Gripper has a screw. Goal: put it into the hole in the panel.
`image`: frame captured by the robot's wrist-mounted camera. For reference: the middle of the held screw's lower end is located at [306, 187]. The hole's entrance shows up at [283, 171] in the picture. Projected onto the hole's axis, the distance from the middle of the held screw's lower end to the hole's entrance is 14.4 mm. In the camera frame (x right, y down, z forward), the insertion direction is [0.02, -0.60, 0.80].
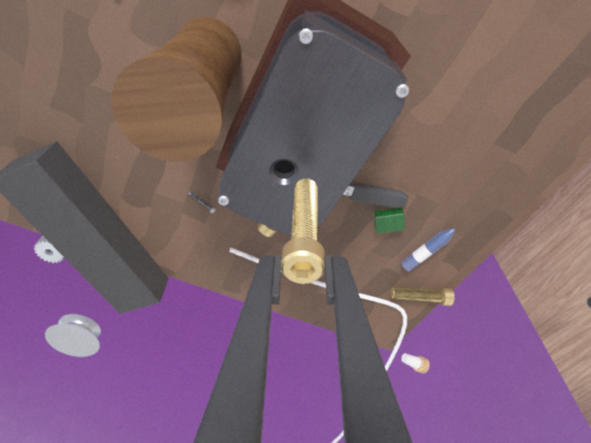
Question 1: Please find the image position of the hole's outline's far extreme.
[283, 181]
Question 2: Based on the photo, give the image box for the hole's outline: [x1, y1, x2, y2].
[273, 162, 294, 181]
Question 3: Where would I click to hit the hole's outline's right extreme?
[294, 172]
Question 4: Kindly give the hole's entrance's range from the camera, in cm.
19.9 cm
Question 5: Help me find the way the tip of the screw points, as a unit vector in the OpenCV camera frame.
[0.04, -0.60, 0.80]
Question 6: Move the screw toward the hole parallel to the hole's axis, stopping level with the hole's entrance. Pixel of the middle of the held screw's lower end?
[306, 171]
